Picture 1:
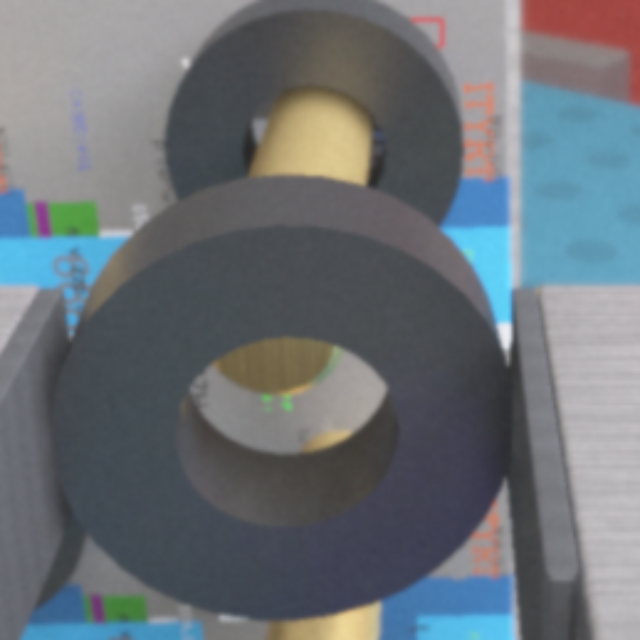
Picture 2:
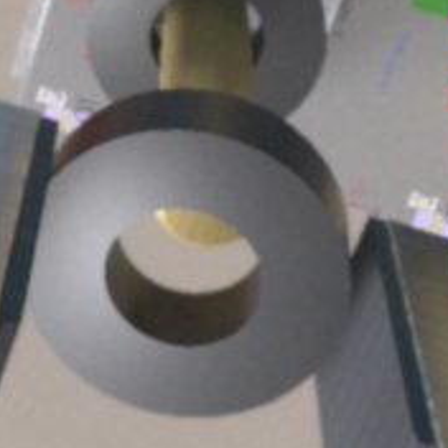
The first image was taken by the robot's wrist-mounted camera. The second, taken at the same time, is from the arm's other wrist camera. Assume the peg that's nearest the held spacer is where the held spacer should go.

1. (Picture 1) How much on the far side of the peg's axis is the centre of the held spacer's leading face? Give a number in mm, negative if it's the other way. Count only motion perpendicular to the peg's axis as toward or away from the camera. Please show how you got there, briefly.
Picture 1: leading end at (289, 367), peg at (272, 338)
Picture 2: leading end at (191, 227), peg at (208, 205)
Let g be the gap along the axis, d the offset away from picture 1's camera, and s the offset to the right in picture 1
s ≈ 1.8 mm
In picture 1 it looks 1.8 mm out along the axis: 0.52 g + 0.85 d - 0.01 s = 1.8
In picture 2 it looks 2.2 mm out along the axis: 0.56 g - 0.7 d - 0.44 s = 2.2
Solving: g = 4.5 mm, d = -0.6 mm
Final answer: -0.6

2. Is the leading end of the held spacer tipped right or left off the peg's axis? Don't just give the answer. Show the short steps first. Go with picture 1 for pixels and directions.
Leading end at (289, 367)
10 mm back along its center line: (287, 446)
If it were straight, that would be at (274, 446)
The difference has a component of 13.2 px right
At about 14.7 px/mm, that's 13.2 / 14.7 = 0.9 mm
Its back end leans asin(0.9 / 10) = 5° that way, so its leading end points left
Final answer: Left

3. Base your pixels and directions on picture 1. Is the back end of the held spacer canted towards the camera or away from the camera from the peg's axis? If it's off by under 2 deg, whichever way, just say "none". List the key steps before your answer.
Leading end at (289, 367)
10 mm back along its center line: (287, 446)
If it were straight, that would be at (274, 446)
The difference has a component of 2.7 px towards the camera
At about 12.43 px/mm, that's 2.7 / 12.43 = 0.2 mm
Its back end leans asin(0.2 / 10) = 1° that way, so its leading end points away from the camera
Final answer: none
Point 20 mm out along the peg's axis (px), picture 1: (235, 500)
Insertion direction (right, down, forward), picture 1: [0.00, -0.34, 0.94]
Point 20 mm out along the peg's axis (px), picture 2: (210, 332)
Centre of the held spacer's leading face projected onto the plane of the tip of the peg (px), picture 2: (191, 202)
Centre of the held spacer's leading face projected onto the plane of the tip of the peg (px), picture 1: (295, 336)
